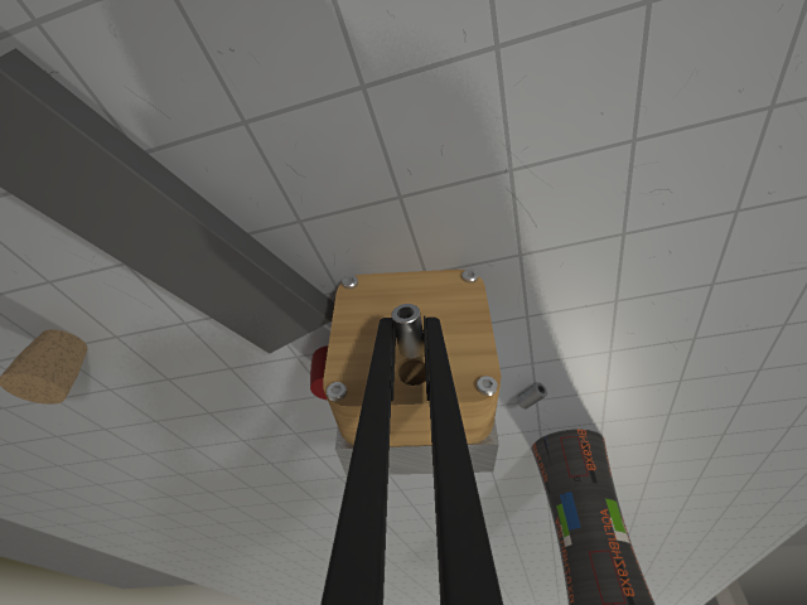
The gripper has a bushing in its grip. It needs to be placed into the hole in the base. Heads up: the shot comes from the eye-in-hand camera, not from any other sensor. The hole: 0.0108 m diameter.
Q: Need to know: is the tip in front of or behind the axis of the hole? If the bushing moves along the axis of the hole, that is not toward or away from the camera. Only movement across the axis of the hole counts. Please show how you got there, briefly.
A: Tip at (412, 348), hole at (413, 371)
Gap along the axis ≈ 8.9 mm
Pushed straight in, it lands at (413, 363)
Its miss has a component of 7.8 px away from the viewer
Scale that way ≈ 2.35 px/mm
Offset = 7.8 / 2.35 = 3.3 mm
Answer: Behind

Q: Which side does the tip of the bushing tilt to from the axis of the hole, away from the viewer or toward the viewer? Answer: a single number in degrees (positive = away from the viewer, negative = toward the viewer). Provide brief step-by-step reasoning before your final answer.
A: If it were straight, the bushing would be seen about 37° from end-on
It's seen about 43° from end-on
Its rear end leans 43 - 37 = 6° away from the viewer, so its tip points toward the viewer
Answer: -6

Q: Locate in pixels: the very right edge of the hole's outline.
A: (428, 369)

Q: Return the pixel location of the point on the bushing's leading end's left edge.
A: (398, 350)

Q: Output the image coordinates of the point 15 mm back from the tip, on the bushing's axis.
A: (406, 316)

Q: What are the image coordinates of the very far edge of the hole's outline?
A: (412, 358)

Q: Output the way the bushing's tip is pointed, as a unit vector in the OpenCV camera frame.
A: [0.14, 0.75, 0.65]

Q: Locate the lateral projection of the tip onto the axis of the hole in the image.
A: (412, 356)

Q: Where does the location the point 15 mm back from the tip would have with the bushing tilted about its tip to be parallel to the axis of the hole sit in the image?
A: (409, 319)
